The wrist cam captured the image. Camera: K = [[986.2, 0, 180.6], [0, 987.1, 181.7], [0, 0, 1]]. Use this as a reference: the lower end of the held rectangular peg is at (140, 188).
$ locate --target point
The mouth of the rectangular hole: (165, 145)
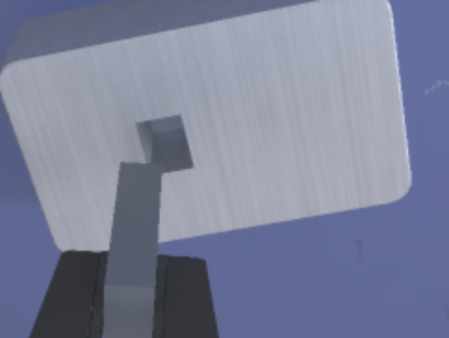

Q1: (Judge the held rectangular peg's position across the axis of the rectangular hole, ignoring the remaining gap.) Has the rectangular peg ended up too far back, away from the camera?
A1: Yes
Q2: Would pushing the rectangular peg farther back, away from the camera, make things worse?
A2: Yes
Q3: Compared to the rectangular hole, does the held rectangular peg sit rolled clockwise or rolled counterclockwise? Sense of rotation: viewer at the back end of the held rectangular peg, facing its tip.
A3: clockwise
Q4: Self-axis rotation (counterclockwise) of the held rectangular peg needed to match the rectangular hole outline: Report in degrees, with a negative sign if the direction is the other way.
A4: 16
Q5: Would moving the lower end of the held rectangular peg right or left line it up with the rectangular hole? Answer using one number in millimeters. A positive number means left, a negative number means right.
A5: -3.9
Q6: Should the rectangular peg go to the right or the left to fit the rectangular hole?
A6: It should go to the right.
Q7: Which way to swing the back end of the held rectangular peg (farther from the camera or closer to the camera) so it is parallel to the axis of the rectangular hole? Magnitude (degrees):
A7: 0°
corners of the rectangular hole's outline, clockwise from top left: (135, 123), (180, 114), (194, 167), (150, 175)
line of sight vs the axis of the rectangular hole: 30°
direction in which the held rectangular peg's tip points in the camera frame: [0.02, -0.54, 0.84]
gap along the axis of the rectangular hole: 7.4 mm
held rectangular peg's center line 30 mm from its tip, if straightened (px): (130, 293)
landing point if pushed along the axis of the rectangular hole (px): (142, 166)
